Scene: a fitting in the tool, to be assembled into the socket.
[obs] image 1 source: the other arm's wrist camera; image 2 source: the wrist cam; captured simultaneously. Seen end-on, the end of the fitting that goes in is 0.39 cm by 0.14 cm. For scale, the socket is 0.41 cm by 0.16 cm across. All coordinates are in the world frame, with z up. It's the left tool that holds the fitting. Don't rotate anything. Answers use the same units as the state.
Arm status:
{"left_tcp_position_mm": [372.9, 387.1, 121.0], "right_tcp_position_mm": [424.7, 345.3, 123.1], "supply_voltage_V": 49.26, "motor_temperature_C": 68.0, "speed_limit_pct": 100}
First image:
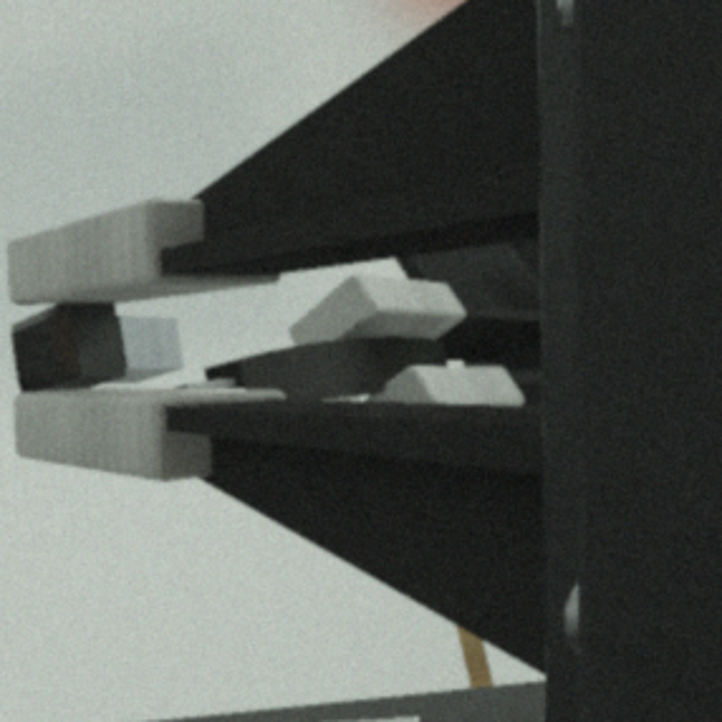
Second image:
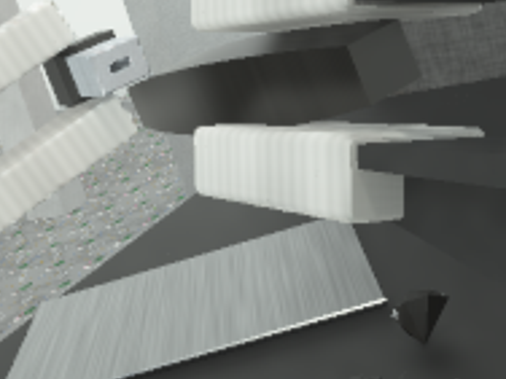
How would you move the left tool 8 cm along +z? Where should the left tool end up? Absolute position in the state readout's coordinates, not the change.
[372.9, 387.1, 201.0]
